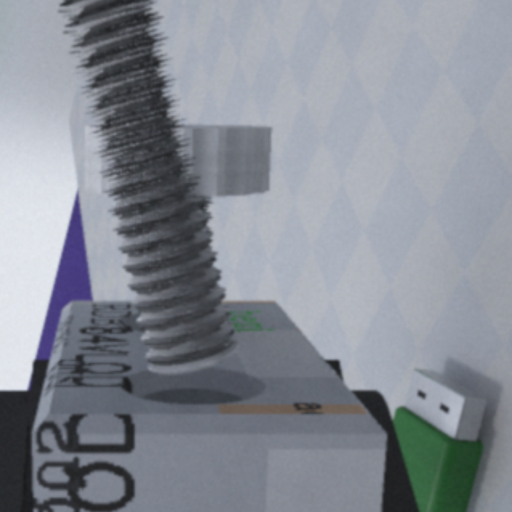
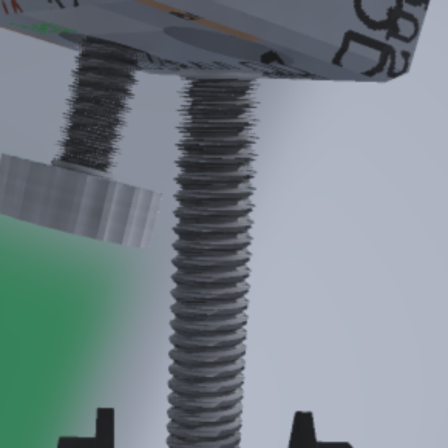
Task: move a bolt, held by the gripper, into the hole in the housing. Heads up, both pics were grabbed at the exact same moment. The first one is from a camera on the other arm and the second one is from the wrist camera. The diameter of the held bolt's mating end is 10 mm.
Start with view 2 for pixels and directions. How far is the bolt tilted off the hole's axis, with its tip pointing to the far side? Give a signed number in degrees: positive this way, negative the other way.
-7
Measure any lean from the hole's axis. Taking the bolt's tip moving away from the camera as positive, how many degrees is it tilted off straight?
-7°
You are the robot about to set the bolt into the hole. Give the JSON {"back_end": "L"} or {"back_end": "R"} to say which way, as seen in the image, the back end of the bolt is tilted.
{"back_end": "R"}
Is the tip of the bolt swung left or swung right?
It's swung left.
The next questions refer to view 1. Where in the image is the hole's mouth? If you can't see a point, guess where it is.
(192, 384)
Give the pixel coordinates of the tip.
(194, 360)
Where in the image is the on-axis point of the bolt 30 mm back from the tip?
(124, 69)
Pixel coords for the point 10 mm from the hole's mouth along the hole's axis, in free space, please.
(194, 290)
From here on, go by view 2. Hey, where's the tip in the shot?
(220, 69)
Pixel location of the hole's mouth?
(228, 46)
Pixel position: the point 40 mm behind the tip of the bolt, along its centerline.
(205, 400)
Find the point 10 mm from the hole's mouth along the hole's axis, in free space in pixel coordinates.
(205, 135)
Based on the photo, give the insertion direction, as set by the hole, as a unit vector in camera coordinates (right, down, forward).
[0.24, -0.94, -0.23]
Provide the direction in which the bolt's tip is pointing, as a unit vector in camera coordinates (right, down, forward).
[0.01, -0.94, -0.34]
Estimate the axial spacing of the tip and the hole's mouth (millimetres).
2.6 mm
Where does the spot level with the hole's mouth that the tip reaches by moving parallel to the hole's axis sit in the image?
(225, 46)
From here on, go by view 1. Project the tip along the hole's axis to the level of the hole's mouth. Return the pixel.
(193, 383)
